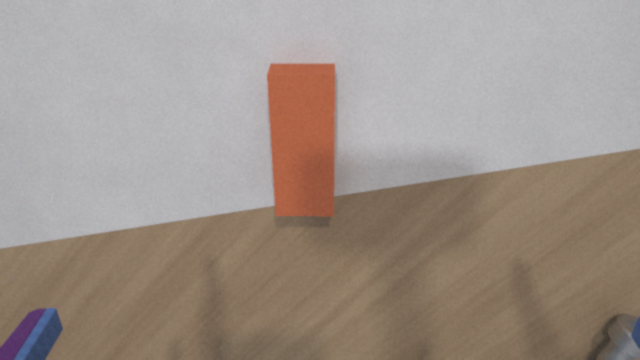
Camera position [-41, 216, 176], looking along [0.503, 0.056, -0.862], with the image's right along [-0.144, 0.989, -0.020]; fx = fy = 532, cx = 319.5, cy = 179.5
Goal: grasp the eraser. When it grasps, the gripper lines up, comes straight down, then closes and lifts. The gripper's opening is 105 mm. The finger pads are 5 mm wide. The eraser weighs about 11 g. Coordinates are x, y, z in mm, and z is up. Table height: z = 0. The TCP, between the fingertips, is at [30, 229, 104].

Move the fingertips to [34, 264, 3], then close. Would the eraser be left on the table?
Yes.

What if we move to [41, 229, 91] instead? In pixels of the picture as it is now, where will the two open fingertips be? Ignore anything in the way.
[93, 308] and [579, 314]
